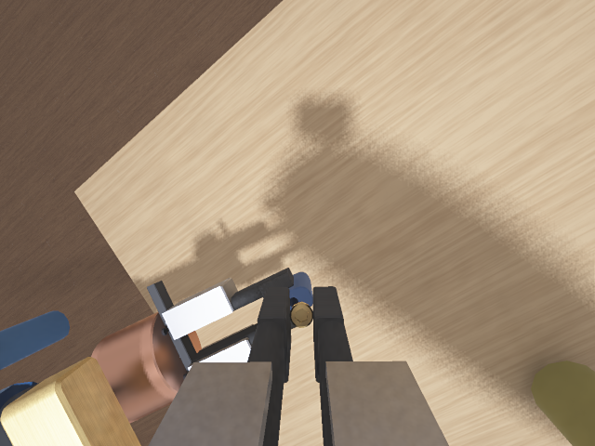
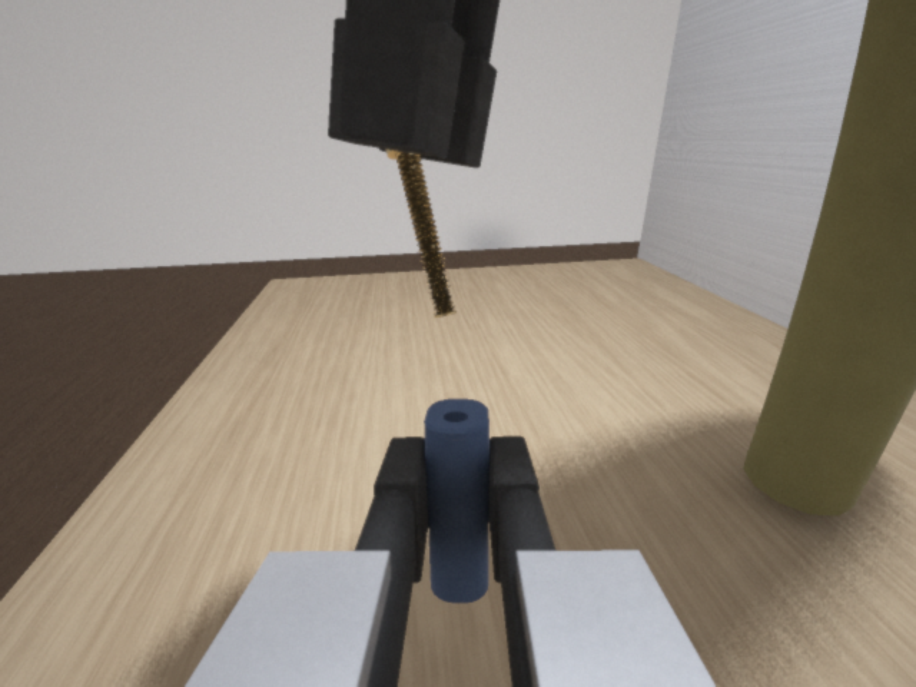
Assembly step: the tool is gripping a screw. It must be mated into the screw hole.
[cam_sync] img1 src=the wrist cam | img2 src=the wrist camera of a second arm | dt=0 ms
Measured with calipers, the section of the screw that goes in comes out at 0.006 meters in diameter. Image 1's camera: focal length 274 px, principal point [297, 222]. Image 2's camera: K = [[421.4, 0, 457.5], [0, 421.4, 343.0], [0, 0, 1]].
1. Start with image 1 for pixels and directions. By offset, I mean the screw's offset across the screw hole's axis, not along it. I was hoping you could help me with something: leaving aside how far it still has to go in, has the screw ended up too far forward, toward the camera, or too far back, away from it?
forward
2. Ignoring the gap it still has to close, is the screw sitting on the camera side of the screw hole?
Yes
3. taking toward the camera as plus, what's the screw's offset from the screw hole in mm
+5.1 mm
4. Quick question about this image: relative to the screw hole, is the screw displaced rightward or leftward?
It's displaced rightward.
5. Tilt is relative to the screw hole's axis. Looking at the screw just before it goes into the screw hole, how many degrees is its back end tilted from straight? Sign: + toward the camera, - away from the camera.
+13.9°
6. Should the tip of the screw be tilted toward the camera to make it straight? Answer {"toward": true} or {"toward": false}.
{"toward": true}
